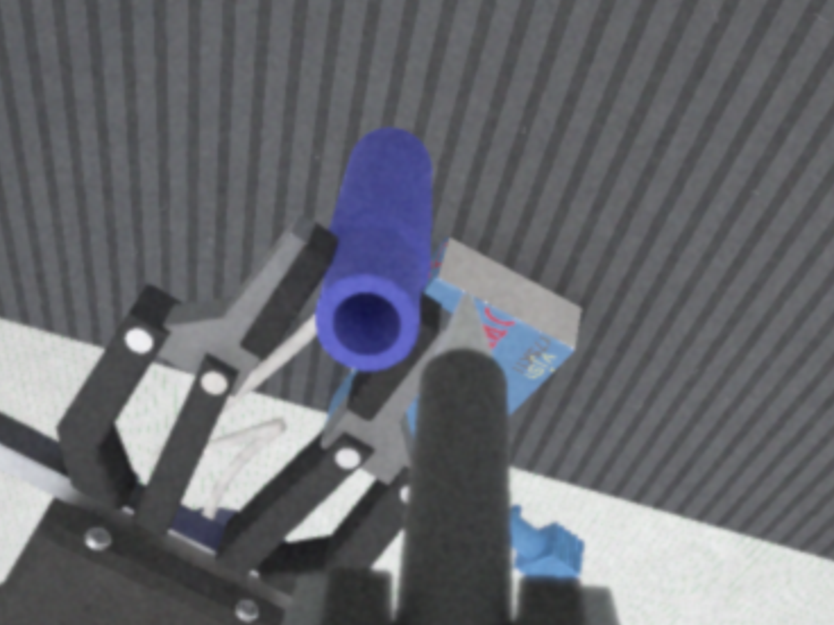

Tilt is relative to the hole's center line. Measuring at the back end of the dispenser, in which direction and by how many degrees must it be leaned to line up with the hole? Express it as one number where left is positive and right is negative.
-2°
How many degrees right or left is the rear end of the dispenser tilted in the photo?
2° left.
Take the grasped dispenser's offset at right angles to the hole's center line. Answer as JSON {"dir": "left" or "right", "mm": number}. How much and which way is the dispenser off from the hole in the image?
{"dir": "right", "mm": 15.3}
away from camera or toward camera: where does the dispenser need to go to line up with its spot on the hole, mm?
away from camera, 11.7 mm
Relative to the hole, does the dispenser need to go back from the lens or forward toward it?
Back from the lens, 11.7 mm.
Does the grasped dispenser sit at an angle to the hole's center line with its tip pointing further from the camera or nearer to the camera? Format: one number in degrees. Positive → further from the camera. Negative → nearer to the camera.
-6
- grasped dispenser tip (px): [466, 299]
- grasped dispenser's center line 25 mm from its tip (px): [463, 391]
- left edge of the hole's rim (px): [332, 322]
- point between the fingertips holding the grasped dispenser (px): [454, 616]
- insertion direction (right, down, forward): [-0.04, -0.52, 0.85]
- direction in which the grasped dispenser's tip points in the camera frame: [0.00, -0.61, 0.79]
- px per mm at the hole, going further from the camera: 5.6
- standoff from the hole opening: 15.6 mm
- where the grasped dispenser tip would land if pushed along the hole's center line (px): [464, 263]
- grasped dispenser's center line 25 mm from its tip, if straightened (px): [471, 374]
